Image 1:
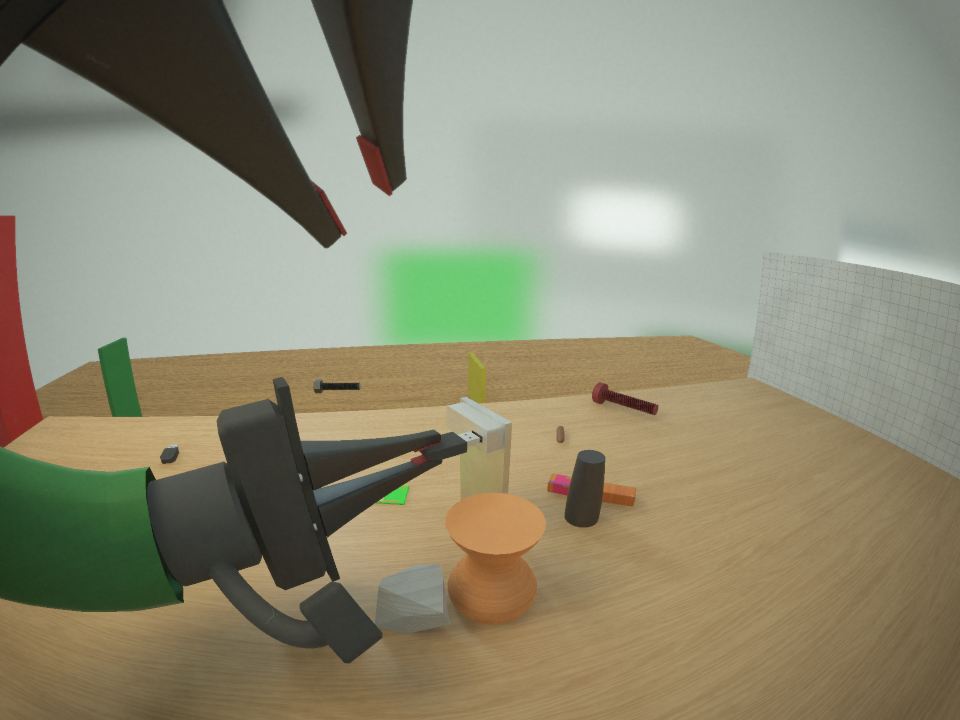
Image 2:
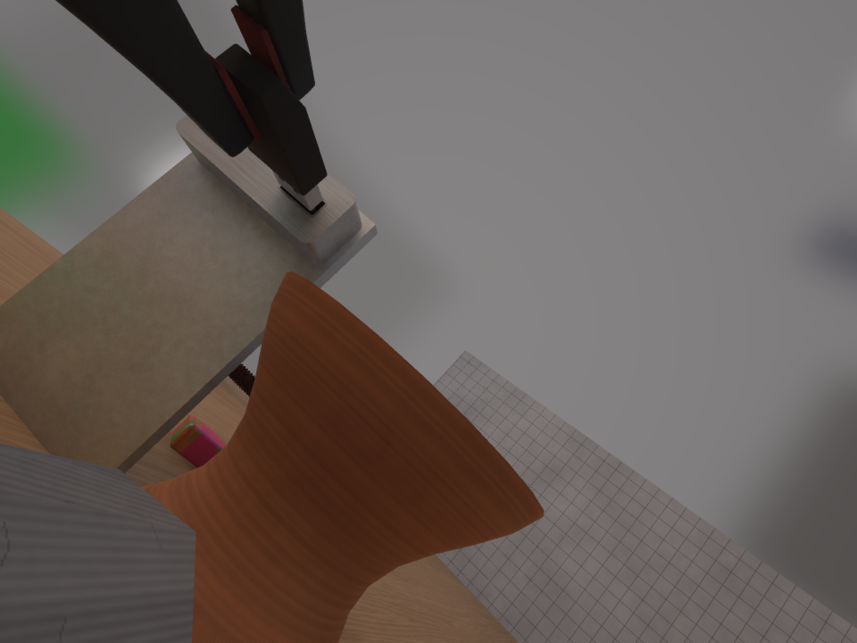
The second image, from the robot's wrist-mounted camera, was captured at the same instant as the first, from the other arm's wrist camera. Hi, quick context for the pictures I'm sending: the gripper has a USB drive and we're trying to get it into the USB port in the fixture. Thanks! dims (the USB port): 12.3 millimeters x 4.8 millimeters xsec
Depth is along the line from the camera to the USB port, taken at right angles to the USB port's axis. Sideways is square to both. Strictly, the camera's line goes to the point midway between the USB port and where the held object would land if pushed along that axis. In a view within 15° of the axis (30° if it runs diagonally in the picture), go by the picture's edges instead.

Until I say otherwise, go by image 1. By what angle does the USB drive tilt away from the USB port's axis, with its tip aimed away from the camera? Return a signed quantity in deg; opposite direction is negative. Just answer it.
0.0
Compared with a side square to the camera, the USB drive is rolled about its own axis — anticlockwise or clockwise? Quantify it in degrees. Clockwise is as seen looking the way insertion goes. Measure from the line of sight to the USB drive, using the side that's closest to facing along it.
clockwise, 31.5°
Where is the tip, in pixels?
[474, 437]
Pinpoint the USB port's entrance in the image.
[477, 436]
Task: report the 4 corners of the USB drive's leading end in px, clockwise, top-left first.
[470, 431], [480, 437], [479, 443], [470, 436]
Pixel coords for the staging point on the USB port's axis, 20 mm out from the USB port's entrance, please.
[452, 443]
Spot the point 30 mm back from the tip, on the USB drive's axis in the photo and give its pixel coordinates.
[436, 448]
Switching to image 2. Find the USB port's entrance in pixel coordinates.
[302, 195]
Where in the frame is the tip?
[300, 191]
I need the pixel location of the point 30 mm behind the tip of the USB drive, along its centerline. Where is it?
[264, 107]
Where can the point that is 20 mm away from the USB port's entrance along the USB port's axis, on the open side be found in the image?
[280, 145]
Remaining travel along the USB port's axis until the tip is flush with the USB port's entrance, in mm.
2 mm
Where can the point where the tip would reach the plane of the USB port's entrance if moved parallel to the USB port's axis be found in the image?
[302, 195]
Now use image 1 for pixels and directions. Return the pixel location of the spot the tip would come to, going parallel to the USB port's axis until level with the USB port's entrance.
[477, 436]
